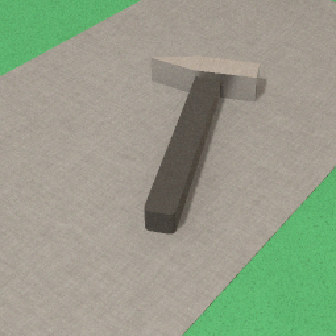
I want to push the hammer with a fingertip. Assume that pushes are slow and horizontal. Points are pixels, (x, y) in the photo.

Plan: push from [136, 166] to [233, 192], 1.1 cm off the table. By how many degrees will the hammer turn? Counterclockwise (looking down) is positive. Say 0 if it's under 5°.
27
